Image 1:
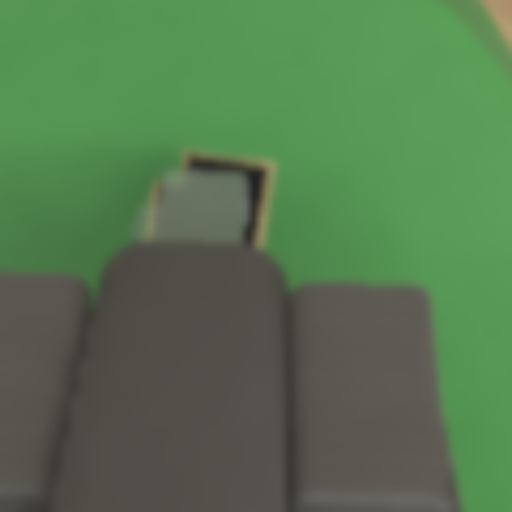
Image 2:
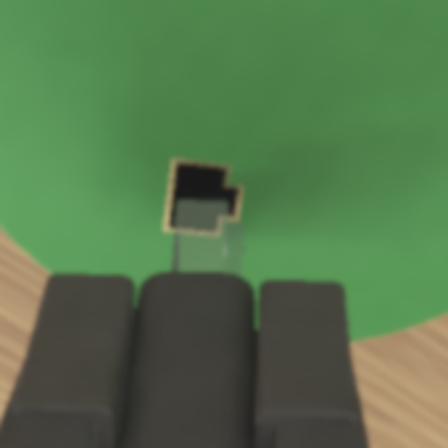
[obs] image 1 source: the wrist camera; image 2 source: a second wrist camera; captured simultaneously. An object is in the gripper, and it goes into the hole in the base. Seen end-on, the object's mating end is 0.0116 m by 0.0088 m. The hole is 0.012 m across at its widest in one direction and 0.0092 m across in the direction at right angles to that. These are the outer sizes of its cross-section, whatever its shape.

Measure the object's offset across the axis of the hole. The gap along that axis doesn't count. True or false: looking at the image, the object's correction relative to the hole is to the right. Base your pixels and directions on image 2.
False
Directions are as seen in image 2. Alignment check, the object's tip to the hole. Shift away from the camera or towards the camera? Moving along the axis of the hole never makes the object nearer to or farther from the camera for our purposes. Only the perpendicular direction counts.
towards
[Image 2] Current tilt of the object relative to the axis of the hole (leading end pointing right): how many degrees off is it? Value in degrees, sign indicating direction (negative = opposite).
0
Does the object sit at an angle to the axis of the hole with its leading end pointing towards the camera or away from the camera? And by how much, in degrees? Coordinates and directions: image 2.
0 deg
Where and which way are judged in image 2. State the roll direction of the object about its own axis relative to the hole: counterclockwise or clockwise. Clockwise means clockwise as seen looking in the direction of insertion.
counterclockwise
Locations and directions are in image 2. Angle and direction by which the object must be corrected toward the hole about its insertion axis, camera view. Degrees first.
7° clockwise
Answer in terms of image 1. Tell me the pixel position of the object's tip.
[204, 232]
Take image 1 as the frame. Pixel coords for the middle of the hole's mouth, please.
[219, 221]
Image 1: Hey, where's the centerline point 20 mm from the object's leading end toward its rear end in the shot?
[190, 359]
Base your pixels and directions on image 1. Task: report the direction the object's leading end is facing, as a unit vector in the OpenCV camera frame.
[-0.03, -0.46, 0.89]
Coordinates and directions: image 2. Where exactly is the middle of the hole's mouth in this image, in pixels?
[196, 198]
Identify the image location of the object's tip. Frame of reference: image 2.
[202, 232]
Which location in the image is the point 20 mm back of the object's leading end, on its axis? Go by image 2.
[195, 341]
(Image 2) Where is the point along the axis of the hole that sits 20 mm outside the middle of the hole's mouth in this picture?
[188, 301]
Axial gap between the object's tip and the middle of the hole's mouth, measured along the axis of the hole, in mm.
5.2 mm
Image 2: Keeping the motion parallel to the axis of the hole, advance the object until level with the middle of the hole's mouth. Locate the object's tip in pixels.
[204, 208]
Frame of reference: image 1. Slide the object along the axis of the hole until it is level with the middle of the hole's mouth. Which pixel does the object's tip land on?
[207, 203]
